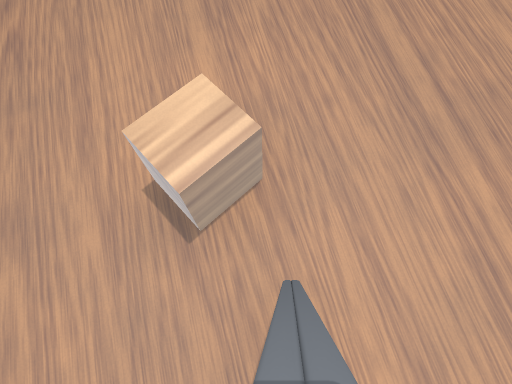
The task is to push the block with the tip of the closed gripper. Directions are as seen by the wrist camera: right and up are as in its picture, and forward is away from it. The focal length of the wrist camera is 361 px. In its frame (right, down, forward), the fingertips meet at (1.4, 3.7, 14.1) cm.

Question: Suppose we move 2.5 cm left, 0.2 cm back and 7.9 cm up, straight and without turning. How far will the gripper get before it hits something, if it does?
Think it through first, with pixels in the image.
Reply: Path of the gripper's tip: (290, 286) to (225, 82)
Height above the table: 0.5 cm to 3.9 cm
After 4.9 cm, a finger hits the block at (244, 160).
Answer: About 4.9 cm
